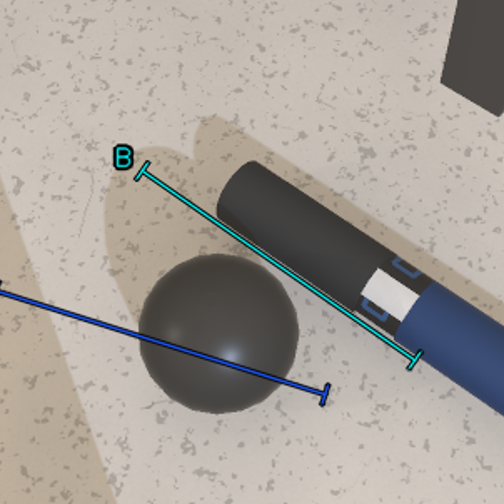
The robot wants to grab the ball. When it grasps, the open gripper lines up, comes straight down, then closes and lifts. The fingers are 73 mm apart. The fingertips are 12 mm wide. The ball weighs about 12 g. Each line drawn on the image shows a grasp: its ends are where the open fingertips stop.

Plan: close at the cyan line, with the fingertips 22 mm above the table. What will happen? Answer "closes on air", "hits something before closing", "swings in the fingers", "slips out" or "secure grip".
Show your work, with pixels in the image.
Open fingertips: (142, 170) and (414, 360)
Way in: clear.
The fingers overlap it by 6 mm from their tips.
They meet a corner or a slope.
That's too steep for friction to hold.
Answer: slips out
